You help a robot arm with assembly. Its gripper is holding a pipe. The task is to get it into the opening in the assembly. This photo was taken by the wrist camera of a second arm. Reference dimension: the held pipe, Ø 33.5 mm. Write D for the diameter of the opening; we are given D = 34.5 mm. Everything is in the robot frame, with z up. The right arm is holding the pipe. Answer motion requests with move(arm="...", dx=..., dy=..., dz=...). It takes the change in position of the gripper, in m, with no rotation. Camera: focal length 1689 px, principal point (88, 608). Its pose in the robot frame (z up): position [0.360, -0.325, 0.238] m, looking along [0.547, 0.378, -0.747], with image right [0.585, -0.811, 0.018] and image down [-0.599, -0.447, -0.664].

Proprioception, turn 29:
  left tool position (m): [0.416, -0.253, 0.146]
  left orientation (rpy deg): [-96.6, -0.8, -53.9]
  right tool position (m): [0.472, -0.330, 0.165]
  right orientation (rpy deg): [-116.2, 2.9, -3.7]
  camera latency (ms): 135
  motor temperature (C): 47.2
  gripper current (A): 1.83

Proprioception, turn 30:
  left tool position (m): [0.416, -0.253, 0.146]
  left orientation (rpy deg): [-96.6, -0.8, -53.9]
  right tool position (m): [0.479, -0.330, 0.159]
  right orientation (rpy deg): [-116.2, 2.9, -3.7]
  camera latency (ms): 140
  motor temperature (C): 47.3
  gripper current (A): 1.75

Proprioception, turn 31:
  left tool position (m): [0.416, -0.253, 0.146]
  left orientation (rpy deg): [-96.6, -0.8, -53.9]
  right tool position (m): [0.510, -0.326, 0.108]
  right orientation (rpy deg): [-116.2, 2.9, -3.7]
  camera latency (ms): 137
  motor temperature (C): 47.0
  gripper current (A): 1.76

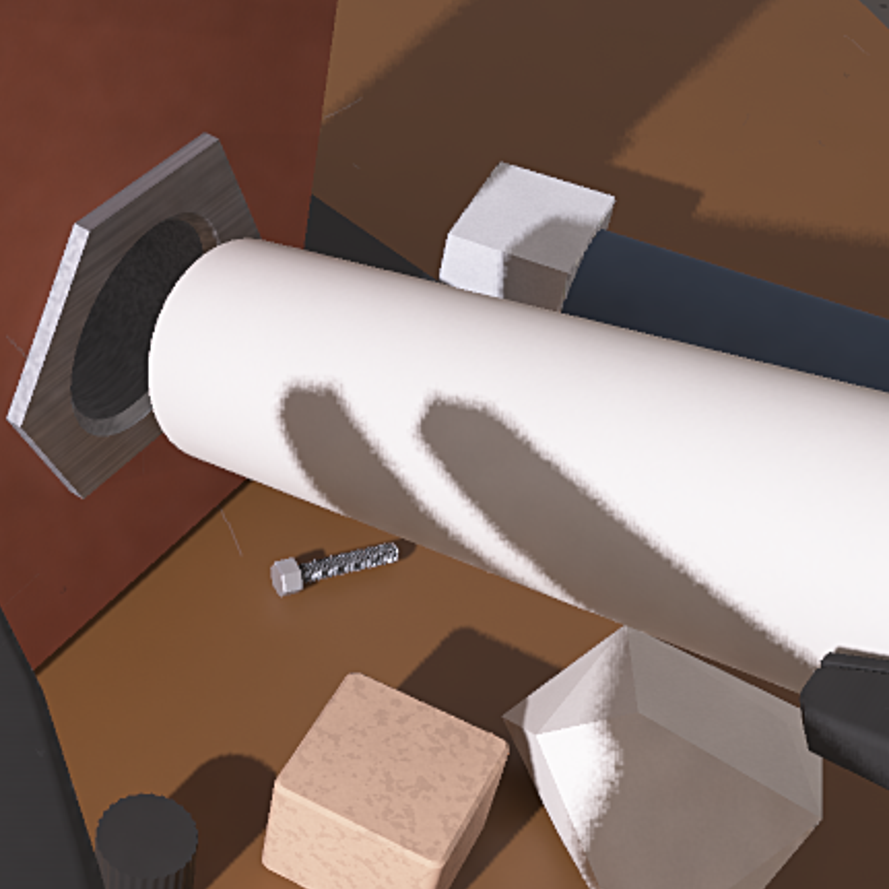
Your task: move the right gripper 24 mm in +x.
move(arm="right", dx=0.024, dy=0.000, dz=0.000)
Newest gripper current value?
1.76 A
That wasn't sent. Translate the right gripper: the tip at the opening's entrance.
move(arm="right", dx=0.006, dy=0.019, dz=-0.008)
